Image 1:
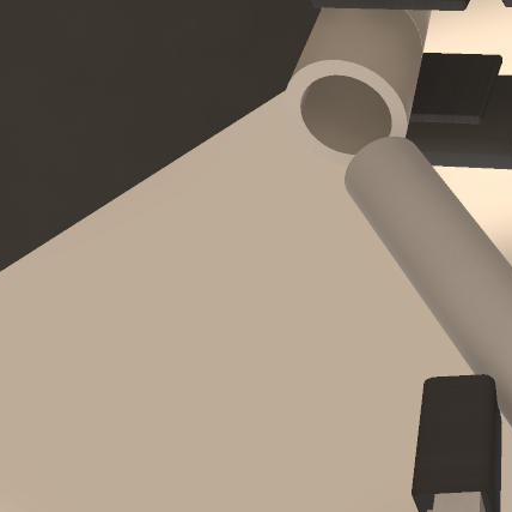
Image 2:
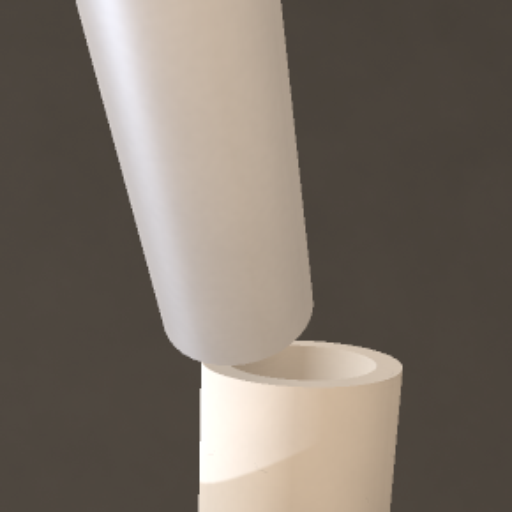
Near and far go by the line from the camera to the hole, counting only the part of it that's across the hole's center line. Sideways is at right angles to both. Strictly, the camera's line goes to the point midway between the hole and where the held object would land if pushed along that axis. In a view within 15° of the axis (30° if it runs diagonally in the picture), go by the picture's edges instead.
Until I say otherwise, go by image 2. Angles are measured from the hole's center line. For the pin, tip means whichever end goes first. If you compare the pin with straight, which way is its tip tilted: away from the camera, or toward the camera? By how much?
Away from the camera, 34 degrees

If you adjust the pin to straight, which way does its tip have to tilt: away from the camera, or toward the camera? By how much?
Toward the camera, 34 degrees

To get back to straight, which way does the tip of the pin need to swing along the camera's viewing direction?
Toward the camera

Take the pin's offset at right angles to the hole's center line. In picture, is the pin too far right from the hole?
No

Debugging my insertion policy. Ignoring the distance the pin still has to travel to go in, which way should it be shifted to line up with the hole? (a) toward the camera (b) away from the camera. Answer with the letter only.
b

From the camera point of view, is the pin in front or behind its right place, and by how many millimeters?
In front, 6 mm

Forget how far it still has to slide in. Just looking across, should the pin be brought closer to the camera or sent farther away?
farther away

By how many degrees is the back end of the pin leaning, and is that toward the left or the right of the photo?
8°, toward the left.
